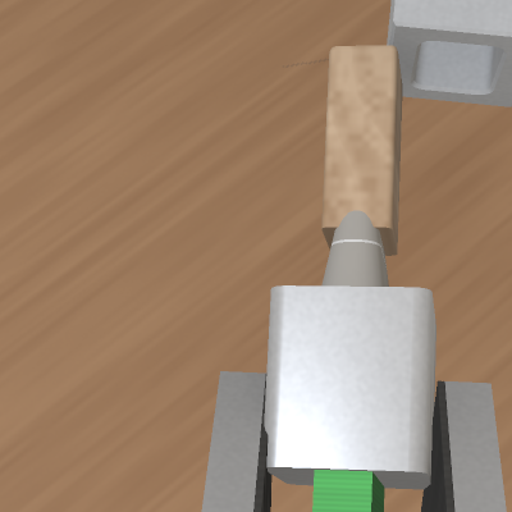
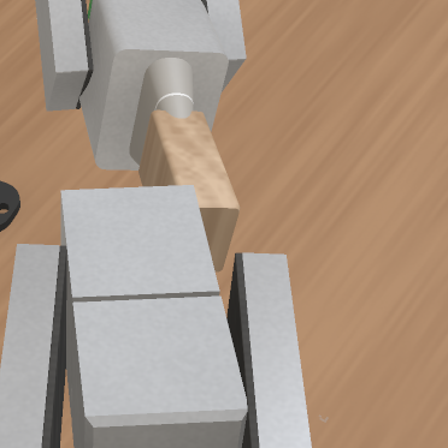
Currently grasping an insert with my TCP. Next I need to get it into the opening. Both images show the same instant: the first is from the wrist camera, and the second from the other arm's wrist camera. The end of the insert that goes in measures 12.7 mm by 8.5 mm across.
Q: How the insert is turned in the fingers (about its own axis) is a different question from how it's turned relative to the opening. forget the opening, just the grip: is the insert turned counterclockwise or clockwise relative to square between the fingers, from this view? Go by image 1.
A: counterclockwise
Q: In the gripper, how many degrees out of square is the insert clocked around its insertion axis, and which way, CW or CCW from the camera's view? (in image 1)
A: 7° CCW
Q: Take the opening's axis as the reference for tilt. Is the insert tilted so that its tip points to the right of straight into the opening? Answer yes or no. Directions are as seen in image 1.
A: no
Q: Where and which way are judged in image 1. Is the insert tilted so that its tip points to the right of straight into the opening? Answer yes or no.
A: no
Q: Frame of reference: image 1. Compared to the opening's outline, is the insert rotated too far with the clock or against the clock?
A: against
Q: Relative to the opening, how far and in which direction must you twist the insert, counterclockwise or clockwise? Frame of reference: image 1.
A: Twist it 7° clockwise.
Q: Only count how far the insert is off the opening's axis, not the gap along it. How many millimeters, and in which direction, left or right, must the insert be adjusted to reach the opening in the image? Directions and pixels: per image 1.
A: 11.4 mm, right
